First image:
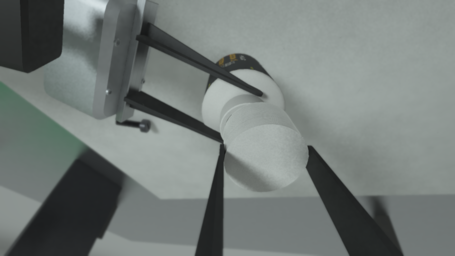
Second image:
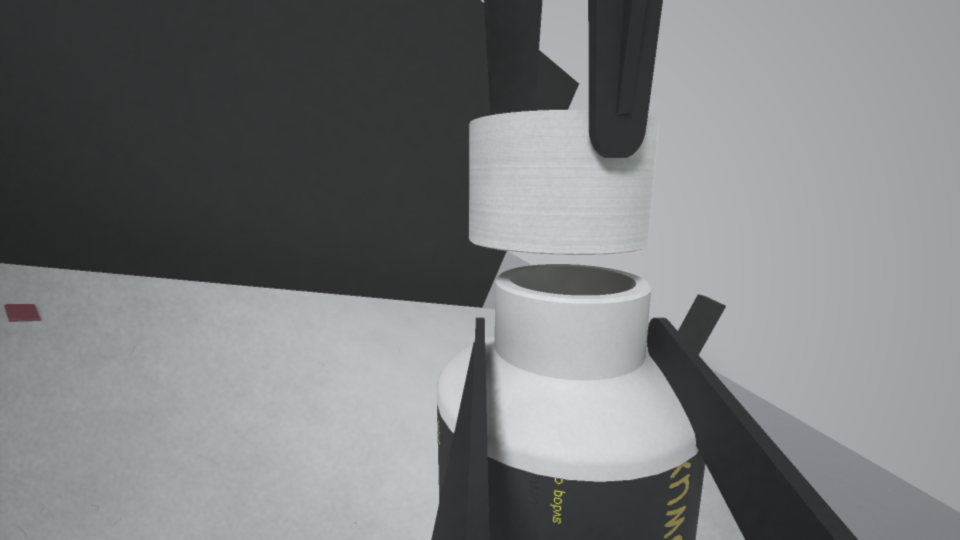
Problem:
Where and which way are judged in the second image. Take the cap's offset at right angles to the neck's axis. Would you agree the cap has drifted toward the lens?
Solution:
No
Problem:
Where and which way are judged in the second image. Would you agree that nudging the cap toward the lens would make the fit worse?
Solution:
No
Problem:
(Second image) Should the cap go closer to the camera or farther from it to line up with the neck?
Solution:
Closer
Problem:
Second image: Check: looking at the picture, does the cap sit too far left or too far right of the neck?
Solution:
Too far left
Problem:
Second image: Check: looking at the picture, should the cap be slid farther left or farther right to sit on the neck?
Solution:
Farther right
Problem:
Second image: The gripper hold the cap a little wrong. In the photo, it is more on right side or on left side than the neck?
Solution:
Left side
